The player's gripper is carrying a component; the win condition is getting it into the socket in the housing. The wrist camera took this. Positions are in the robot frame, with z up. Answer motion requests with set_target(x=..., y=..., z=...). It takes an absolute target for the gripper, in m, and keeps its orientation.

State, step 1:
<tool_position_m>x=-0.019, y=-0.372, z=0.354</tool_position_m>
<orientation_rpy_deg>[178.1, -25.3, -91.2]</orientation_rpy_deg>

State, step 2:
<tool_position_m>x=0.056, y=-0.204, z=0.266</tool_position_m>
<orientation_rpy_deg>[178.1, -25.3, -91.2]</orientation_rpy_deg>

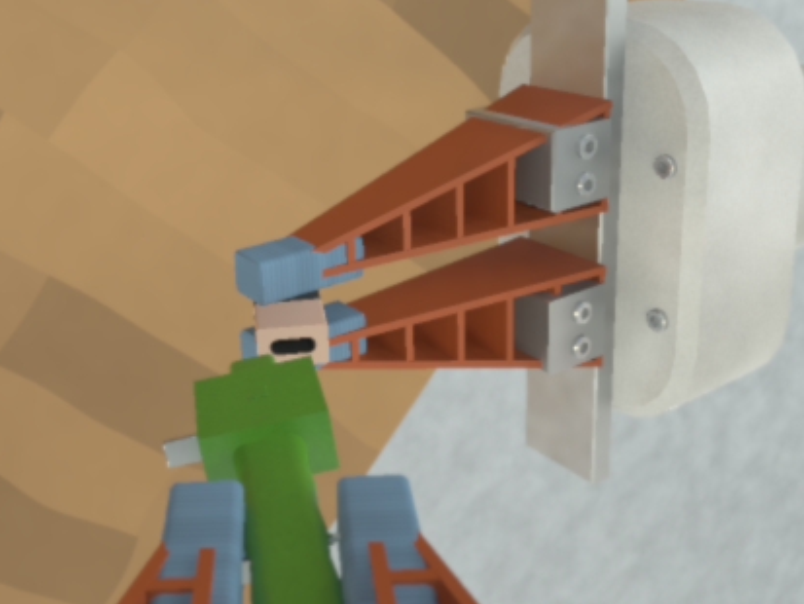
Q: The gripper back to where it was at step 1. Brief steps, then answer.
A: Now at x=0.056, y=-0.204, z=0.266
Move by x=-0.075, y=-0.168, z=0.088
x: 0.056 - 0.075 = -0.019
y: -0.204 - 0.168 = -0.372
z: 0.266 + 0.088 = 0.354
=> set_target(x=-0.019, y=-0.372, z=0.354)
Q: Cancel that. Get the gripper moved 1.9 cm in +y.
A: set_target(x=0.056, y=-0.185, z=0.266)
